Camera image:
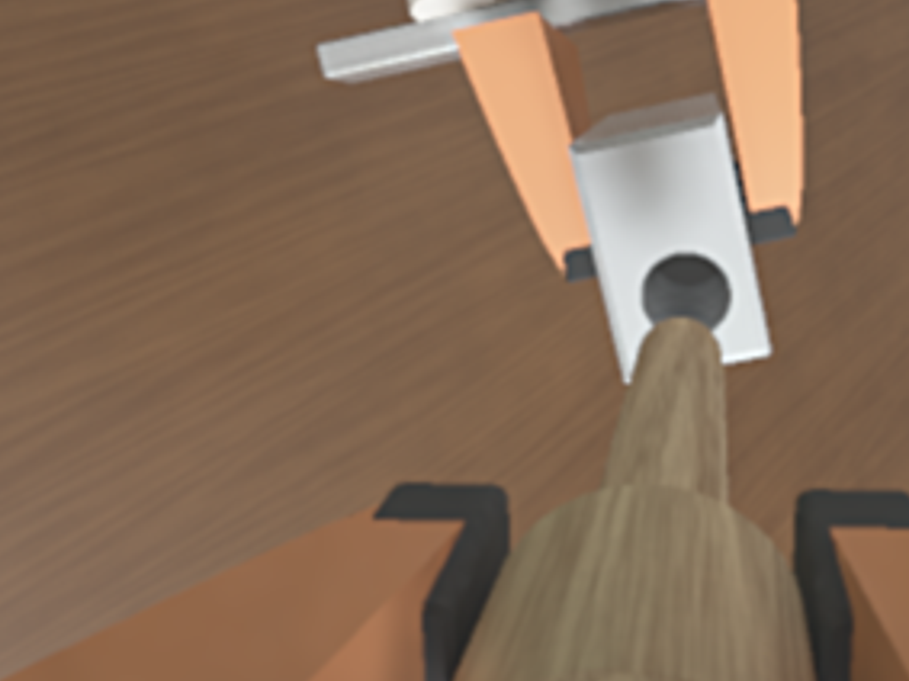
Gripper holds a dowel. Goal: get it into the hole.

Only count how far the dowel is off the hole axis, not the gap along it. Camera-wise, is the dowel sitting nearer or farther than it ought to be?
farther

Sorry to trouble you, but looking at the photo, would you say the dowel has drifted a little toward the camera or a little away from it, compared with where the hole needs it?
away

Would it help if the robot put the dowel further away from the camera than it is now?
No
